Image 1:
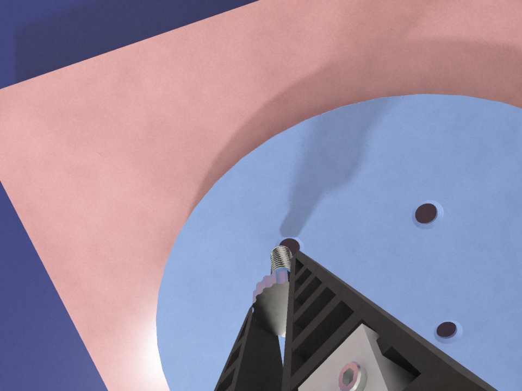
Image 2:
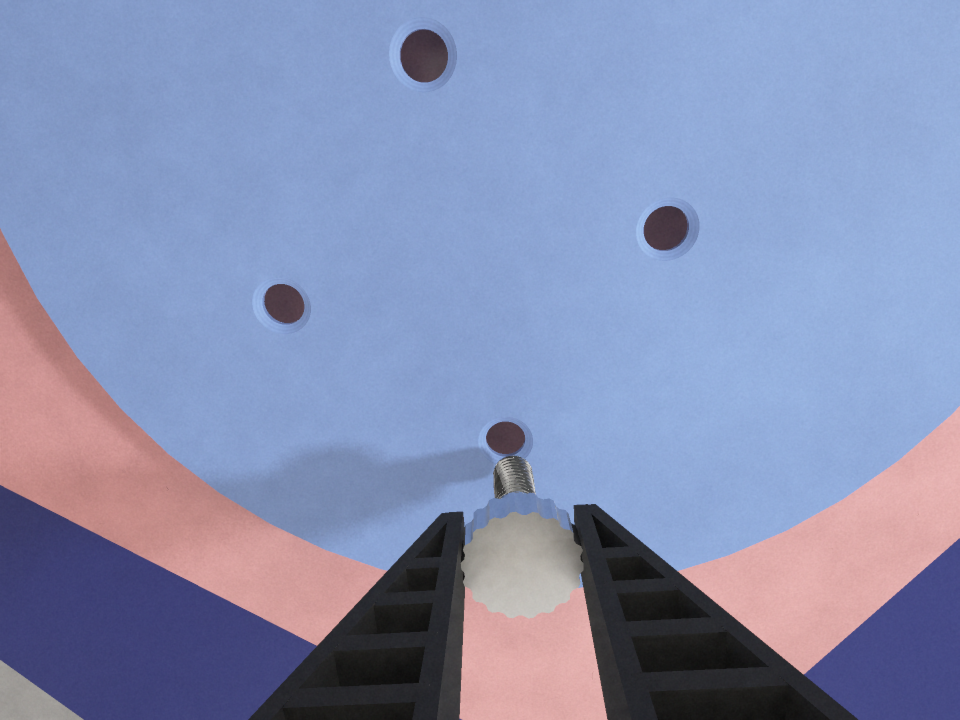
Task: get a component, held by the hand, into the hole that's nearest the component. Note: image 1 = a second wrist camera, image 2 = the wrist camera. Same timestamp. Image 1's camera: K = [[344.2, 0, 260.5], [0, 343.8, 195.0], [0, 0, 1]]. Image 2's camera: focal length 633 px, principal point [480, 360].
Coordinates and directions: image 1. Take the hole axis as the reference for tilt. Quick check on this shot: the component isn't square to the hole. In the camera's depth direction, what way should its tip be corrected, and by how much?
Away from the camera, 4°
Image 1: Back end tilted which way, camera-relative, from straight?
Away from the camera.
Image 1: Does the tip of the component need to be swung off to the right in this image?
Yes.
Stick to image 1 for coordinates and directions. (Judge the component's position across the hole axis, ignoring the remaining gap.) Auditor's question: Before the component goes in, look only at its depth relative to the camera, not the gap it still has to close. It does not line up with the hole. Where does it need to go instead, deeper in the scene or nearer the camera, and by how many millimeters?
Deeper in the scene, 1.6 mm
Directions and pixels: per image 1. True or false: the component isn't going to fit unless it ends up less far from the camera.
False
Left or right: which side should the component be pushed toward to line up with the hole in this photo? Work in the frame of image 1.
right
